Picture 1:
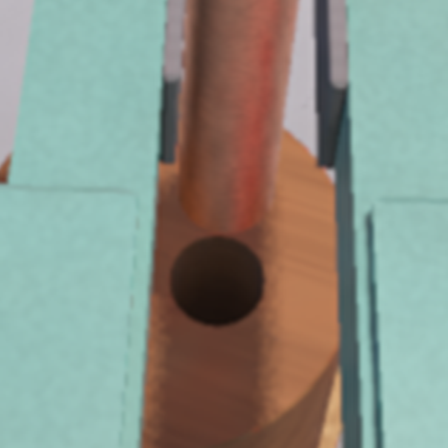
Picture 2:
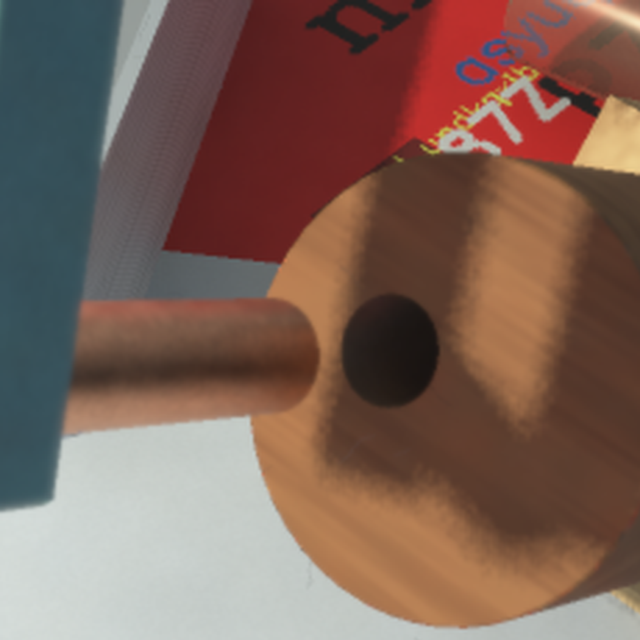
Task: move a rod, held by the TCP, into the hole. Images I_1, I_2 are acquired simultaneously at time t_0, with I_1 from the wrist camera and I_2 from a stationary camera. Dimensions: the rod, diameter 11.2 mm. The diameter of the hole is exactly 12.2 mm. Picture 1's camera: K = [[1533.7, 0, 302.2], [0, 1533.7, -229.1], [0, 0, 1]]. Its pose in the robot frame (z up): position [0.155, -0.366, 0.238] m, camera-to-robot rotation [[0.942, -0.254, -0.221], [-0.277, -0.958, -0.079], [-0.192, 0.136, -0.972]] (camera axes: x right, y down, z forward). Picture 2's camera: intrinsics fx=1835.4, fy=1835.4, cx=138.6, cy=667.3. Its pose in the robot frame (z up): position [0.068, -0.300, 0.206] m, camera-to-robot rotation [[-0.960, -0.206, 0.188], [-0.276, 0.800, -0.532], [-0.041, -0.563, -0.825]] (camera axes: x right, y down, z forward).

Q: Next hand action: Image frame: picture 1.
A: It's lined up and straight, so push it straight in.
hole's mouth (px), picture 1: [217, 280]
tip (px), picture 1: [226, 188]
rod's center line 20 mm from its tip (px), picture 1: [234, 91]
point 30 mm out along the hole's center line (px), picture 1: [229, 155]
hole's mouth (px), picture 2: [389, 351]
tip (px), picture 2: [271, 356]
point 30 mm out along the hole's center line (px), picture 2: [227, 357]
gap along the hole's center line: 23 mm
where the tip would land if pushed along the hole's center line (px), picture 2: [389, 351]
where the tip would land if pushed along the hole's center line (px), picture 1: [217, 280]
